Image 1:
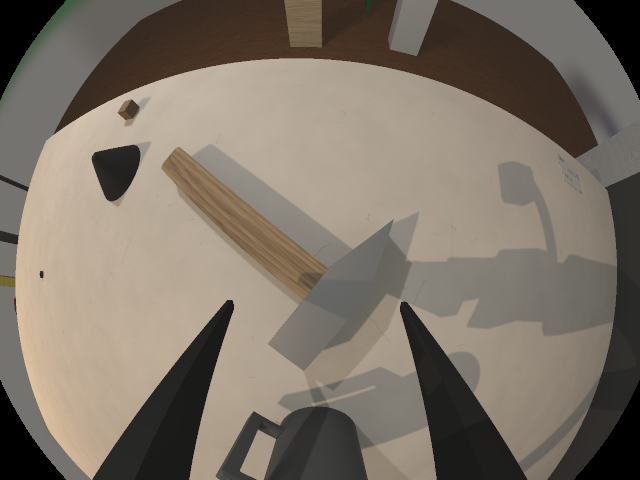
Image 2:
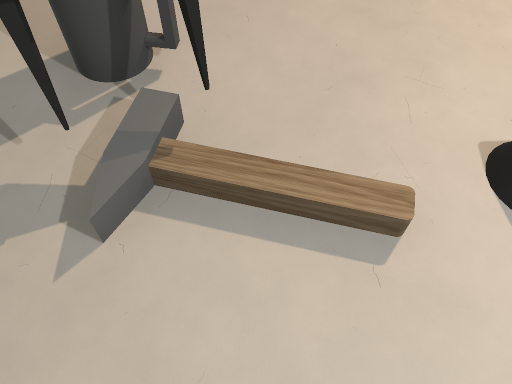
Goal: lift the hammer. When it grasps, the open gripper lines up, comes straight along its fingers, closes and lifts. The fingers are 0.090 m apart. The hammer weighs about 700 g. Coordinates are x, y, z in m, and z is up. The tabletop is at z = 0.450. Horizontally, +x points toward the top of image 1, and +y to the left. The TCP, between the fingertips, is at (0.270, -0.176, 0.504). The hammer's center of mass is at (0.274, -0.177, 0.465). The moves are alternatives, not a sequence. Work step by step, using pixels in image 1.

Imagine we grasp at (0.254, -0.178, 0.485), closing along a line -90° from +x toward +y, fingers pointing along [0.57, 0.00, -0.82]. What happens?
Open fingertips: (247, 323) and (391, 324)
Their height above the table: 0.035 m
Way in: clear.
Between the pads: nothing. They close 0.004 m short of it.
Answer: The fingers miss it, and close on air.

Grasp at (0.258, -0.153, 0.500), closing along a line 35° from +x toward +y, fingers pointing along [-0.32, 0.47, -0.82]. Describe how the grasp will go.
Open fingertips: (231, 257) and (321, 386)
Their height above the table: 0.050 m
Way in: clear.
Between the pads: nothing. They close 0.023 m short of it.
Answer: The fingers miss it, and close on air.

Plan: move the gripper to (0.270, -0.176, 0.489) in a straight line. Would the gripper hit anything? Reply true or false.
Path of the gripper's tip: (316, 307) to (316, 303)
Height above the table: 0.054 m to 0.039 m
Nothing is in the way.
Answer: false

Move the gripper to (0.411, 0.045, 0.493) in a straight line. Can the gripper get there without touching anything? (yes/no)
Path of the gripper's tip: (316, 307) to (113, 144)
Height above the table: 0.054 m to 0.043 m
After 0.237 m, a finger hits the cone at (98, 159).
Answer: no
